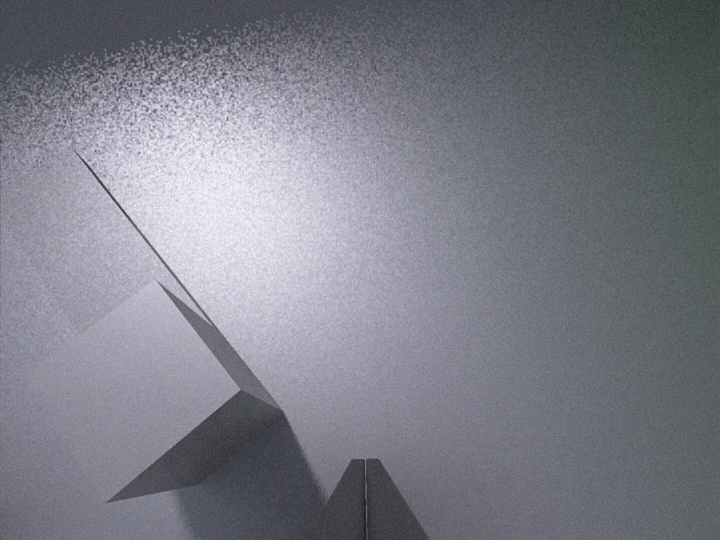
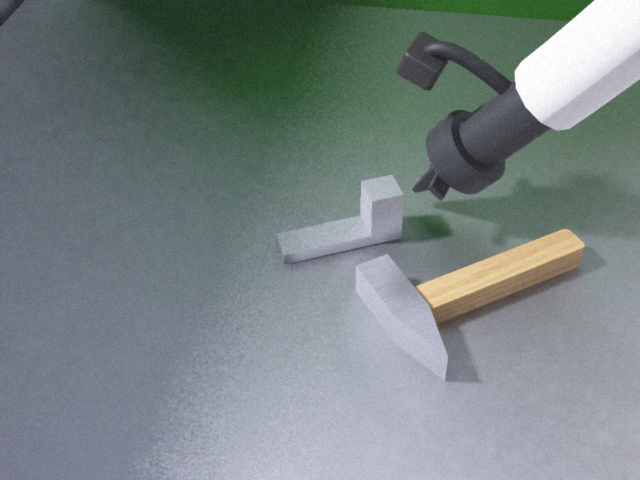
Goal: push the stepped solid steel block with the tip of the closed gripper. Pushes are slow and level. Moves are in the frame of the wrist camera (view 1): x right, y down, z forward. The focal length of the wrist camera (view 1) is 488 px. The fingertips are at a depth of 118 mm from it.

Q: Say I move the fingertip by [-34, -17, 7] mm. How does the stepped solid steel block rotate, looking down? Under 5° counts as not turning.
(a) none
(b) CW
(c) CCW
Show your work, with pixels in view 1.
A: The push goes from [365, 466] to [232, 389].
In view 1, it goes mostly left.
The center of mass is at [147, 340]. Projected to the push's height, it's at [142, 338].
The push's line passes through the center of mass.
Pushing left, through the center of mass, slides it with almost no turn.
Answer: a
